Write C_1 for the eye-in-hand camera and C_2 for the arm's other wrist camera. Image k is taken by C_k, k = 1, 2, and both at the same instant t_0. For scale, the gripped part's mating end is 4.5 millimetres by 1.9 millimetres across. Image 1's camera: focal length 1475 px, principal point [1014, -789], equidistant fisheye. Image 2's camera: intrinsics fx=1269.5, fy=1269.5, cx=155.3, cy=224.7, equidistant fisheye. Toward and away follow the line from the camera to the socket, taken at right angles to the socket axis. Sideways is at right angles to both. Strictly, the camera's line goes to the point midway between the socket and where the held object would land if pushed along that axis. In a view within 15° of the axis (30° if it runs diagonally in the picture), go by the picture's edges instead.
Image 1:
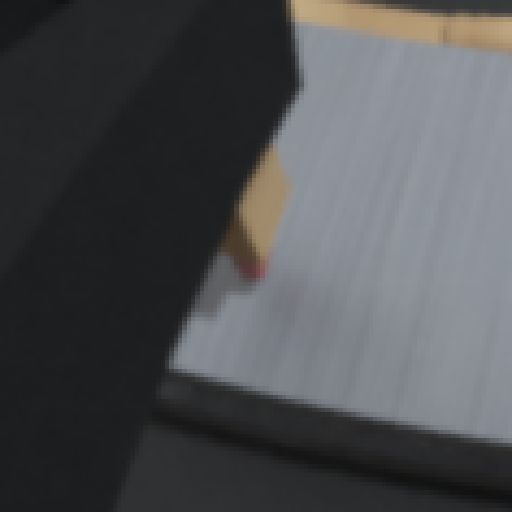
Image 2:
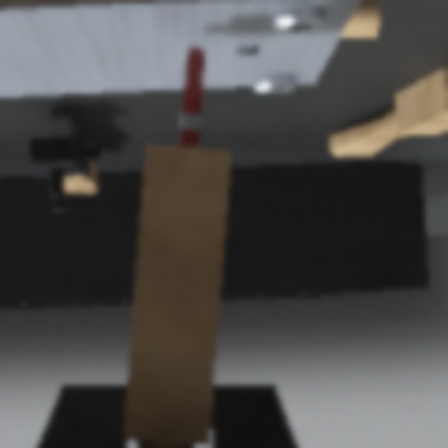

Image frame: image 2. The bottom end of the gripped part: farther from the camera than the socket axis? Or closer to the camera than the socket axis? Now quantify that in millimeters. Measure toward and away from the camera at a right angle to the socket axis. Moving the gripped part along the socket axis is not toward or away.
closer, 11 mm
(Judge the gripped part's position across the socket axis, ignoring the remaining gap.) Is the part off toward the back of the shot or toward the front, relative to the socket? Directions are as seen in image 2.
Toward the front
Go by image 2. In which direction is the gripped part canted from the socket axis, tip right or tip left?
right
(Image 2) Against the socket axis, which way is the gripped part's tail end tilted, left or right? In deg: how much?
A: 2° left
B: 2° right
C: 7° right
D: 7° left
D
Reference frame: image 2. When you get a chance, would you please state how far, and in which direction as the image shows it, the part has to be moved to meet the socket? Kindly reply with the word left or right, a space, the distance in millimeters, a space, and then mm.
right 5 mm
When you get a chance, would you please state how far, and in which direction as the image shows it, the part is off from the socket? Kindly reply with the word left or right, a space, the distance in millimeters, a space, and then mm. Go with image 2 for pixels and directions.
left 5 mm
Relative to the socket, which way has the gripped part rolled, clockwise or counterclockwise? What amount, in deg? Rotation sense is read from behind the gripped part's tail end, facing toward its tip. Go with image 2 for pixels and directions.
Hard to tell from this view: probably between 22° clockwise and 6° counterclockwise. A closer look or another angle would help.
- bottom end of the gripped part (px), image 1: [259, 268]
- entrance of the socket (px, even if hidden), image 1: [244, 180]
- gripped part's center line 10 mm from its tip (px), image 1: [236, 217]
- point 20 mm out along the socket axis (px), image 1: [177, 63]
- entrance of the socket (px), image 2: [248, 50]
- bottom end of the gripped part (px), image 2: [196, 50]
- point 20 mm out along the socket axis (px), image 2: [257, 233]
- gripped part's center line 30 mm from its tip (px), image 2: [173, 350]
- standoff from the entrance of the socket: 2 mm
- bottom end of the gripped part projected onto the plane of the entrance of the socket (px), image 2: [195, 30]
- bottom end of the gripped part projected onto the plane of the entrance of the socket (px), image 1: [266, 278]
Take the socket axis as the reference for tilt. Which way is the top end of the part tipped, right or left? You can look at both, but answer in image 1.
It's tipped right.
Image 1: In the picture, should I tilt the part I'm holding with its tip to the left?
No
